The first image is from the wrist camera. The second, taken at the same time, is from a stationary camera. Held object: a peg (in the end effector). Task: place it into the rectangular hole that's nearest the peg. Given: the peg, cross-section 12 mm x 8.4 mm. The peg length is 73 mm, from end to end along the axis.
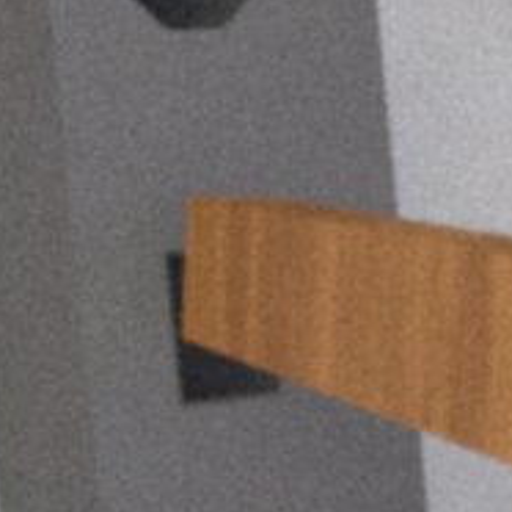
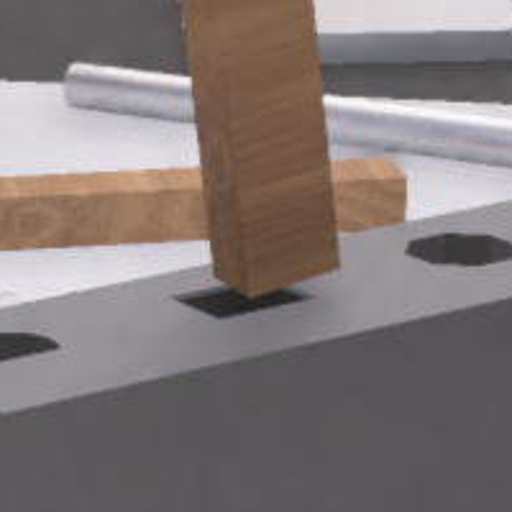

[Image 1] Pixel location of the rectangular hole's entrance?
(226, 323)
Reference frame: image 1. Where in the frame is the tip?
(230, 267)
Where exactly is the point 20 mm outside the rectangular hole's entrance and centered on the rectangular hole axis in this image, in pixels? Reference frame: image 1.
(326, 323)
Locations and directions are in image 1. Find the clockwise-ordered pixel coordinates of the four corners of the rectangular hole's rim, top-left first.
(169, 254), (267, 244), (282, 390), (184, 404)
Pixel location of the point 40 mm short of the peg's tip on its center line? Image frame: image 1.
(479, 334)
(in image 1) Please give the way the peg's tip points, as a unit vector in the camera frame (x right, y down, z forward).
[-0.41, -0.11, 0.91]
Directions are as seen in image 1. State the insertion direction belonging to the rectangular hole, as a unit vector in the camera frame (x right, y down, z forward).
[-0.39, 0.02, 0.92]
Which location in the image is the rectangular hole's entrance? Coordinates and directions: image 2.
(242, 297)
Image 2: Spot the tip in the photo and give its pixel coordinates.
(276, 272)
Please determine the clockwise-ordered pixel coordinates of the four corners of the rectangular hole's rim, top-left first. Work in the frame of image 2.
(172, 297), (264, 277), (312, 297), (220, 317)
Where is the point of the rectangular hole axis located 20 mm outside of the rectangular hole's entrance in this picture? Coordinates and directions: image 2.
(242, 127)
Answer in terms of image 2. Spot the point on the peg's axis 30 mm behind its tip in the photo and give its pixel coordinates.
(249, 24)
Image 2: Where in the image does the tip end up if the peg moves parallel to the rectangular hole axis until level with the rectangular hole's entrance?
(276, 290)
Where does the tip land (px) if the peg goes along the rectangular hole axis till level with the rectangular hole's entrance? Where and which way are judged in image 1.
(221, 268)
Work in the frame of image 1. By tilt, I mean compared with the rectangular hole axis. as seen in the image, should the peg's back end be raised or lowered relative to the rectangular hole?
it should be raised.
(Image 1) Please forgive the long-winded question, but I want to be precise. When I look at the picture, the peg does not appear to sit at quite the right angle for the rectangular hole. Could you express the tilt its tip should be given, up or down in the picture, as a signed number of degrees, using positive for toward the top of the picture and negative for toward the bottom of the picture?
-8°
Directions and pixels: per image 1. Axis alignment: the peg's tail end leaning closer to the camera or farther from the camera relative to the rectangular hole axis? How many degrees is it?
farther, 1°
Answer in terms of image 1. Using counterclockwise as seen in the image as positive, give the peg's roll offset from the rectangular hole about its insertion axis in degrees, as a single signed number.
-5
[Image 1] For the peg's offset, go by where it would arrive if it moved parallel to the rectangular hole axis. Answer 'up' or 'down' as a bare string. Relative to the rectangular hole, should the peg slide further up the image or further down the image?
down
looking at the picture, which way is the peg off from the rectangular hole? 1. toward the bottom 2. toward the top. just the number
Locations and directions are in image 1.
2
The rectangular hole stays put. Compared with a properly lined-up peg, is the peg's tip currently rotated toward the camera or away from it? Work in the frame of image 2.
The tip is rotated 5° away from the camera.
